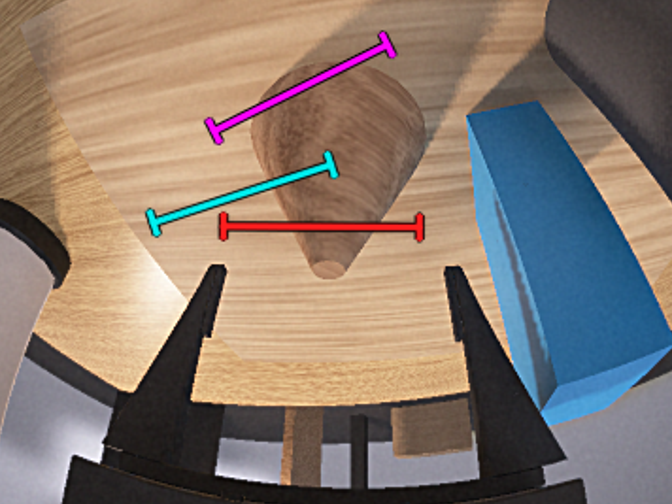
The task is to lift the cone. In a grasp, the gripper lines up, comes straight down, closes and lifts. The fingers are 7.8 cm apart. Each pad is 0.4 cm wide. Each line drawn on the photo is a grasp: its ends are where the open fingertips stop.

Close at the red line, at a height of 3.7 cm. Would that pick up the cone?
No
